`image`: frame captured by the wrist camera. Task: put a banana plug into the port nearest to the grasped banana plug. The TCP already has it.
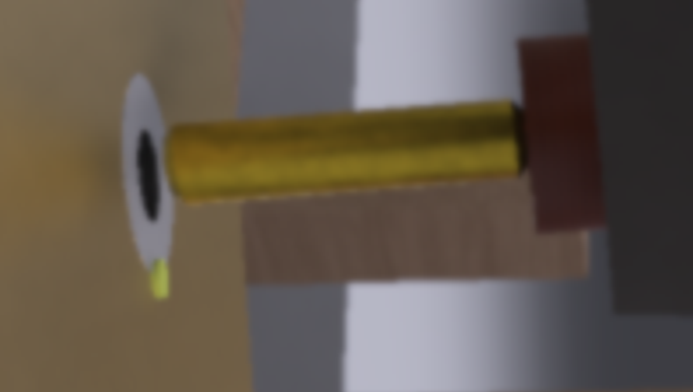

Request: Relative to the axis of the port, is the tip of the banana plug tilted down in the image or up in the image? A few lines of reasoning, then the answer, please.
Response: Tip at [168, 165]
20 mm back along its center line: [565, 134]
If it were straight, that would be at [566, 158]
The difference has a component of 23.6 px up in the image
At about 20.28 px/mm, that's 23.6 / 20.28 = 1.2 mm
Its rear end leans asin(1.2 / 20) = 3° that way, so its tip points down in the image
Answer: down

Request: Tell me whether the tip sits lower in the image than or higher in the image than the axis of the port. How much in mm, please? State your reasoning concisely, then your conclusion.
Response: Tip at [168, 165], port at [148, 176]
Gap along the axis ≈ 1.4 mm
Pushed straight in, it lands at [139, 165]
Its miss has a component of 10.5 px up in the image
Scale that way ≈ 20.42 px/mm
Offset = 10.5 / 20.42 = 0.5 mm
Answer: higher, 0.5 mm

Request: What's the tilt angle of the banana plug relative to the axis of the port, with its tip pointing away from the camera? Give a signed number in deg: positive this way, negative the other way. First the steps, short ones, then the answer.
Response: If it were straight, the banana plug would be seen about 77° from end-on
It's seen about 80° from end-on
Its rear end leans 80 - 77 = 3° farther from the camera, so its tip points closer to the camera
Answer: -3

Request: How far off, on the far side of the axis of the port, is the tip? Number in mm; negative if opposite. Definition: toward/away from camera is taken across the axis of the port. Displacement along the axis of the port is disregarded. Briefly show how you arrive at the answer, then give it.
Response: Tip at [168, 165], port at [148, 176]
Gap along the axis ≈ 1.4 mm
Pushed straight in, it lands at [139, 165]
Its miss has a component of 7.5 px closer to the camera
Scale that way ≈ 4.71 px/mm
Offset = 7.5 / 4.71 = 1.6 mm
Answer: -1.6

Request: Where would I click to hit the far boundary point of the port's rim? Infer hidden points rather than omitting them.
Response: [158, 175]

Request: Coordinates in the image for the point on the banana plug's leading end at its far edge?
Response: [173, 165]
